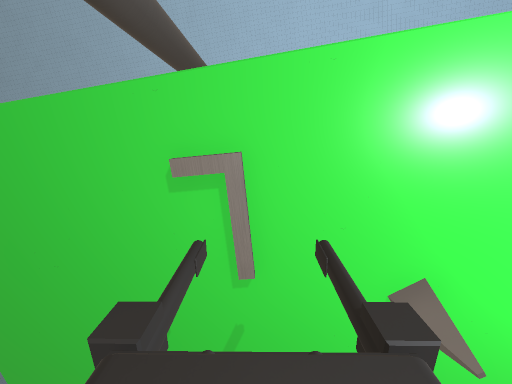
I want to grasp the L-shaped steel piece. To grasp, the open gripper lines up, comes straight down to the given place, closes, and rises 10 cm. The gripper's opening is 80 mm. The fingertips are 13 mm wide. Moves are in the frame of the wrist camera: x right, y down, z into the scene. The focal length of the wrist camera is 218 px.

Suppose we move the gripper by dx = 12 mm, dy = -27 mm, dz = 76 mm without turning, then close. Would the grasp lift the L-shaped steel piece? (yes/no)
no

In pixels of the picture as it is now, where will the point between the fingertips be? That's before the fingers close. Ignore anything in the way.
(270, 204)

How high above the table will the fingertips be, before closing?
7 mm
